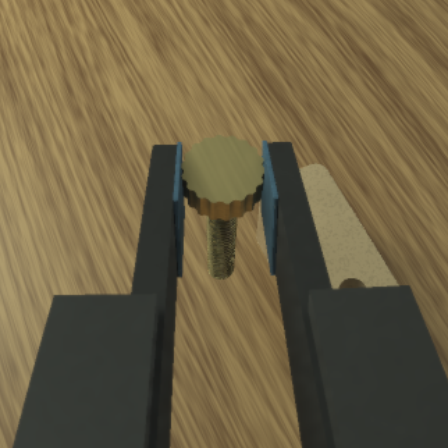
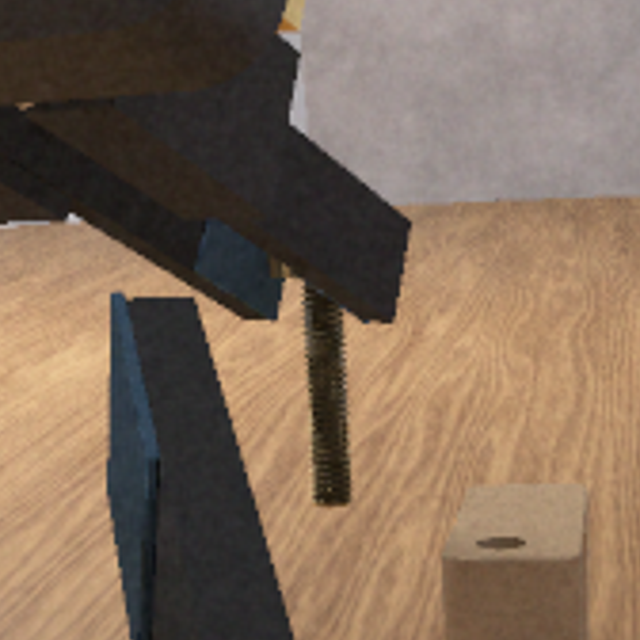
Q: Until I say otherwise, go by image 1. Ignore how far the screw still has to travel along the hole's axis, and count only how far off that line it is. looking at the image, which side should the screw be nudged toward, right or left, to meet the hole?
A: right
